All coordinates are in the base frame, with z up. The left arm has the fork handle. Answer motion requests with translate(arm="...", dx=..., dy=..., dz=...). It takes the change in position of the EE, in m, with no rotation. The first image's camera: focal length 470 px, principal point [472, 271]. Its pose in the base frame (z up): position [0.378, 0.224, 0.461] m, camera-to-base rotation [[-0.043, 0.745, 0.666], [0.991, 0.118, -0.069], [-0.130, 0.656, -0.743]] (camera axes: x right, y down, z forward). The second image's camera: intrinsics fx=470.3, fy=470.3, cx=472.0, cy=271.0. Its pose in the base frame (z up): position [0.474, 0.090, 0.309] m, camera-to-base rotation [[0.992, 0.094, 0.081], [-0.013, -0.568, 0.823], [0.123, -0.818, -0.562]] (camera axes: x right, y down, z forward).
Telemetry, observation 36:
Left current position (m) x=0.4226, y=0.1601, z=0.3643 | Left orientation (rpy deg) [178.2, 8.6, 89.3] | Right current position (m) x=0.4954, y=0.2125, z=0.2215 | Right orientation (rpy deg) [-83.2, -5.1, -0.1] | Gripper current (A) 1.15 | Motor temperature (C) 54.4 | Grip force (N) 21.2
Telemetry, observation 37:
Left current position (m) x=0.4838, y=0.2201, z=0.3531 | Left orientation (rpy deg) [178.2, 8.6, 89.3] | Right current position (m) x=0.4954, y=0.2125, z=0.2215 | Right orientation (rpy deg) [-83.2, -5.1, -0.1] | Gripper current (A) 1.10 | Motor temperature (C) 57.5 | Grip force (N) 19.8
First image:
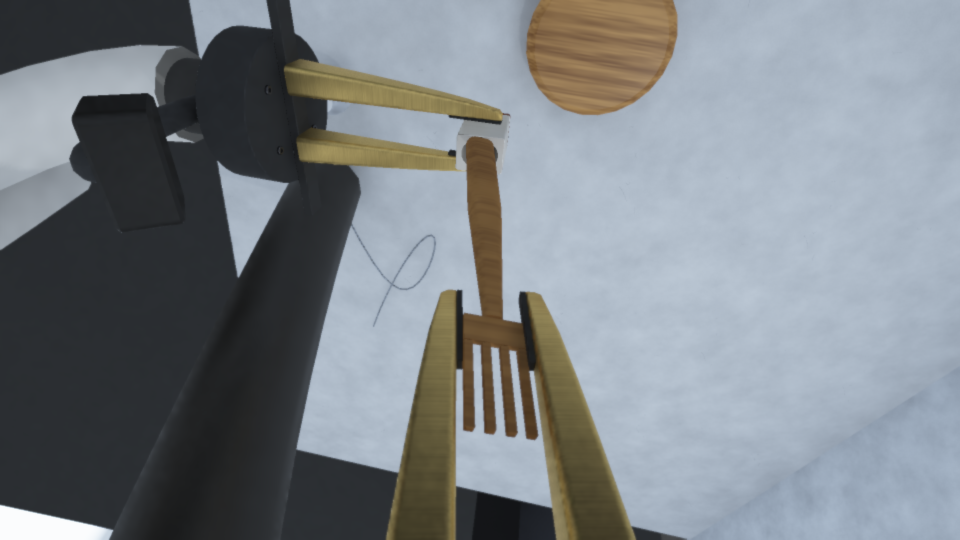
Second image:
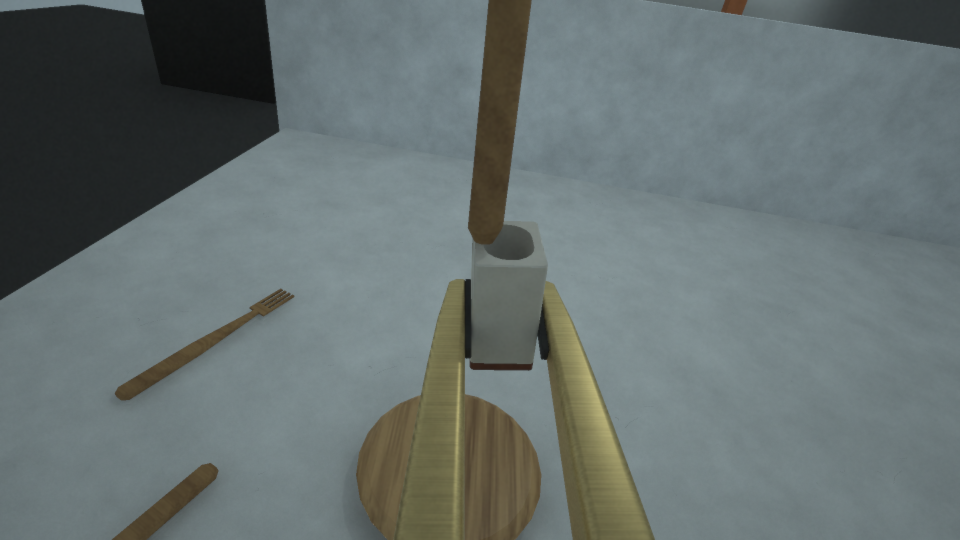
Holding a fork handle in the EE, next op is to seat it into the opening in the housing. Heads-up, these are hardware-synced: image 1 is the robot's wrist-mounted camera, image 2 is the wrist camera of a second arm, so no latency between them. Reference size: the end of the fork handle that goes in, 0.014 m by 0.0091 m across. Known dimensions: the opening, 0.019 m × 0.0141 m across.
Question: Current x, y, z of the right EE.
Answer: x=0.4954, y=0.2125, z=0.2215
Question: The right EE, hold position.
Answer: translate(arm="right", dx=0.0000, dy=0.0000, dz=0.0000)
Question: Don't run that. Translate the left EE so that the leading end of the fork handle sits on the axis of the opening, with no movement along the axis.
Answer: translate(arm="left", dx=0.0067, dy=0.0003, dz=0.0006)
